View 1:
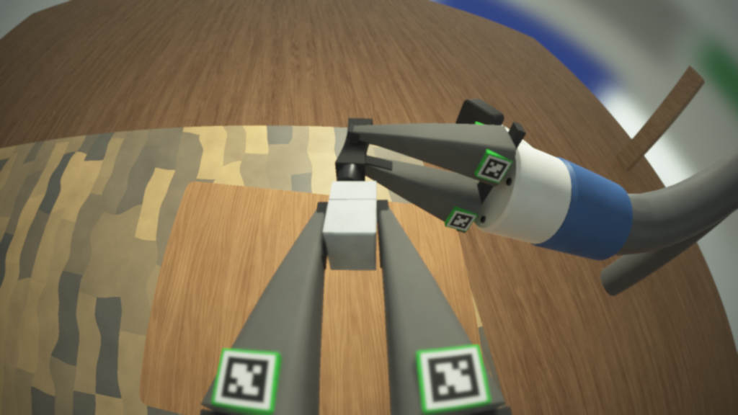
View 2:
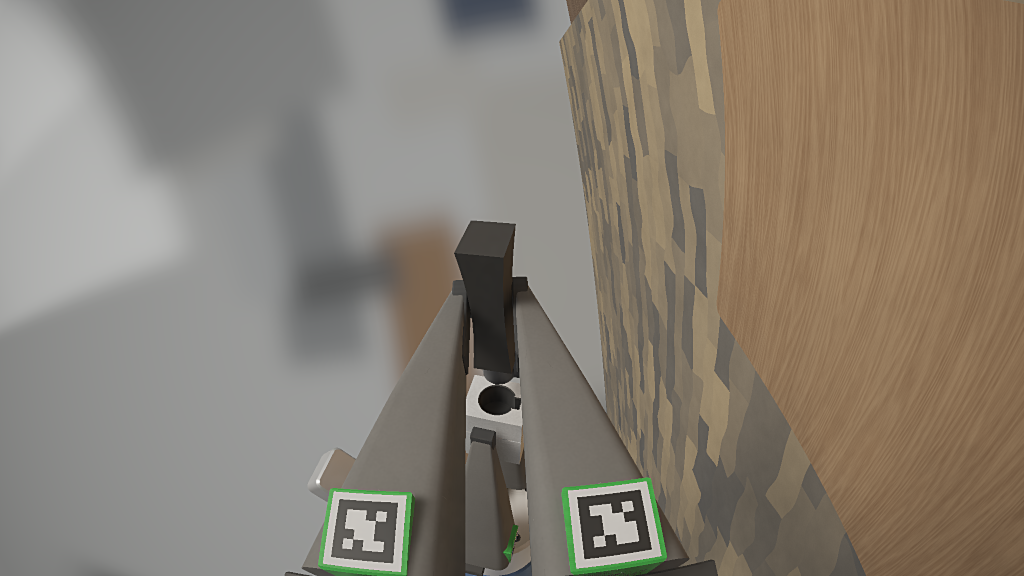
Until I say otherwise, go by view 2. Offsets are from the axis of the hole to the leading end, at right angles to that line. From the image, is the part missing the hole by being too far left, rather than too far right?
No
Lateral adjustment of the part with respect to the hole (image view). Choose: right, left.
Left
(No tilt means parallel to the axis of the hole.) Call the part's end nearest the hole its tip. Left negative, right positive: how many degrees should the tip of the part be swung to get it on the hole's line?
-3°
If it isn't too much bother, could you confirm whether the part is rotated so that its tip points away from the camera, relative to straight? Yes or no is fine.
Yes
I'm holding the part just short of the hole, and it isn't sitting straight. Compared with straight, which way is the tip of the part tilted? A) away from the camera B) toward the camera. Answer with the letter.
A
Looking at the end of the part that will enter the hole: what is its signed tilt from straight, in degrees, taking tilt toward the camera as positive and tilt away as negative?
-3°
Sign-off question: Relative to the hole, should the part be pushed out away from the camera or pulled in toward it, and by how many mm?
In toward the camera, 4.8 mm
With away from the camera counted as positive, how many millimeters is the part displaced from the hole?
4.8 mm
